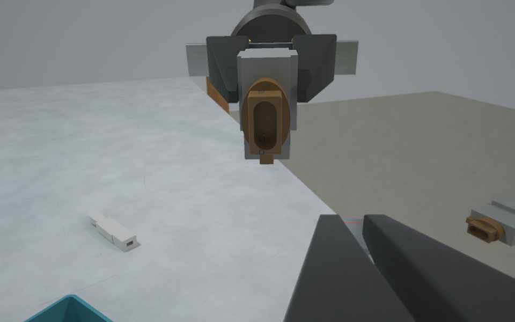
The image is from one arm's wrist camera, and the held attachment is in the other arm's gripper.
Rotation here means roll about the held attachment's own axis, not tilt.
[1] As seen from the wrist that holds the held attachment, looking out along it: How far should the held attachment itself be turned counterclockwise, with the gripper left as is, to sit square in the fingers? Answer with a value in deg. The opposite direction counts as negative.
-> 0.2
